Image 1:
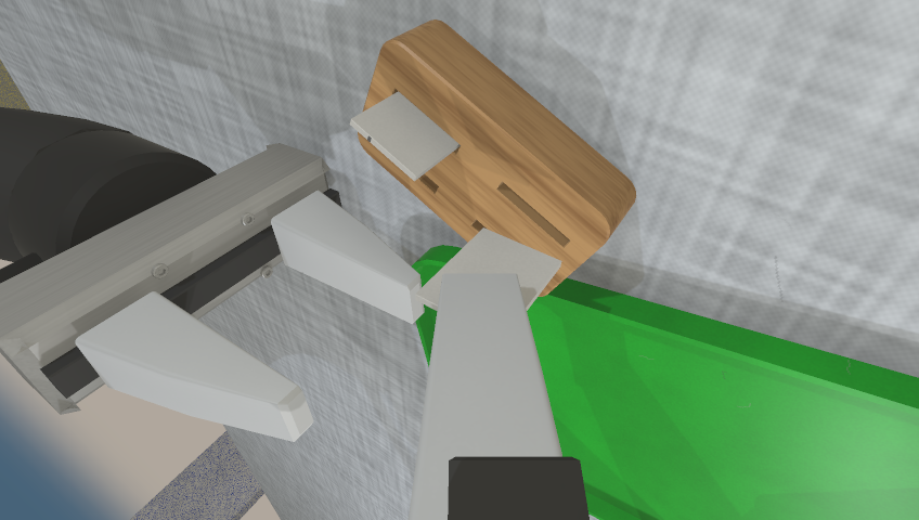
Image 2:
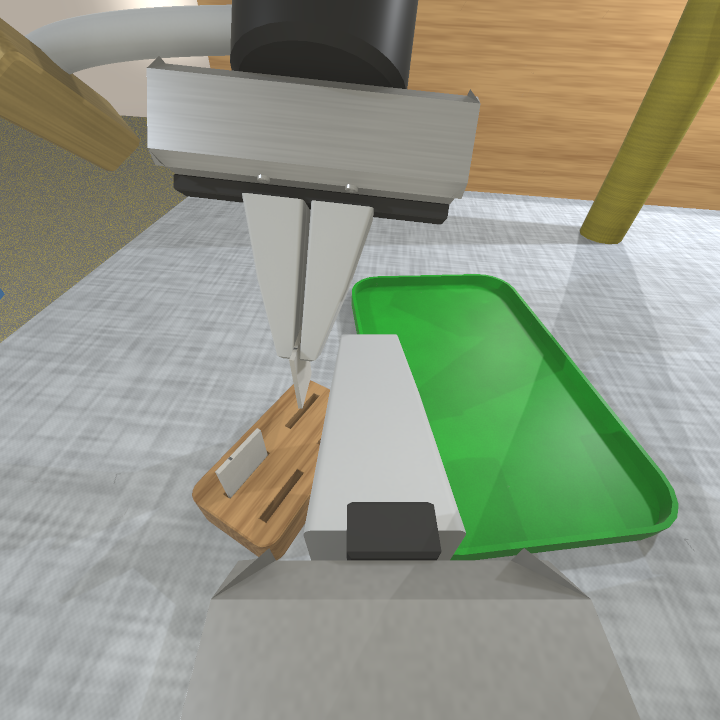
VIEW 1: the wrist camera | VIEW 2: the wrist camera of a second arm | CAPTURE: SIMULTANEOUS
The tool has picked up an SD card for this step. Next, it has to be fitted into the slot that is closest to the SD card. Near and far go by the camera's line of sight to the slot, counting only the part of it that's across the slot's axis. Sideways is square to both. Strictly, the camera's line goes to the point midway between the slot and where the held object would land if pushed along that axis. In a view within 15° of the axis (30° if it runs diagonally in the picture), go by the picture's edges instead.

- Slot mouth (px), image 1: (532, 214)
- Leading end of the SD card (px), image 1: (521, 246)
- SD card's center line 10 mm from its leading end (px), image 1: (503, 266)
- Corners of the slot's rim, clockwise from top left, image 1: (501, 181), (569, 240), (563, 247), (496, 189)
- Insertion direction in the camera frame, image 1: [0.56, -0.57, 0.61]
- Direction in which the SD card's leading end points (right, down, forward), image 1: [0.54, -0.54, 0.64]
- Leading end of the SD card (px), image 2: (305, 390)
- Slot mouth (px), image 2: (302, 410)
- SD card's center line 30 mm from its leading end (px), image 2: (298, 345)
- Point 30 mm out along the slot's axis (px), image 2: (298, 370)
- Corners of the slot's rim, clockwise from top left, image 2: (313, 392), (319, 395), (290, 428), (284, 425)
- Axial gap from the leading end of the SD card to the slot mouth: 12.1 mm
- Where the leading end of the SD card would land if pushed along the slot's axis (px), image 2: (306, 405)
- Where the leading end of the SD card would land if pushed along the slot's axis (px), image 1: (542, 223)
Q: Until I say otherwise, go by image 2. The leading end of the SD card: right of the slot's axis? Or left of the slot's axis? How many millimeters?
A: Right, 2.4 mm
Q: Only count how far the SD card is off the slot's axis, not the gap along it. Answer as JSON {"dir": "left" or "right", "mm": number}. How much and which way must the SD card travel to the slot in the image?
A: {"dir": "left", "mm": 2.4}
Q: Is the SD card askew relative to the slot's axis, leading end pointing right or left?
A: Right
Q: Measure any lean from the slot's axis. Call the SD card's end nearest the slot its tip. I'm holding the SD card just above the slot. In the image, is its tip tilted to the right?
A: Yes
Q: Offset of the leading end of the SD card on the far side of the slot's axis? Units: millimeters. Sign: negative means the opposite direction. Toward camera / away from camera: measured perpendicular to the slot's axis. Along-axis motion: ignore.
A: +2.7
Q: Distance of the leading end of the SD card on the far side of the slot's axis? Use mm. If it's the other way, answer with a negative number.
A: +2.7
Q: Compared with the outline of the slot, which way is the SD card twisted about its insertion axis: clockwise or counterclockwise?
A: It's twisted counterclockwise.
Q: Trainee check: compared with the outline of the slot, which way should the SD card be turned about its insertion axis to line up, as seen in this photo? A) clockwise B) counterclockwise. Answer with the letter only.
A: A
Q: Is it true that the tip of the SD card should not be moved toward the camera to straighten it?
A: Yes
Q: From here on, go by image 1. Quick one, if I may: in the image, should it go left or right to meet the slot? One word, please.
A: left
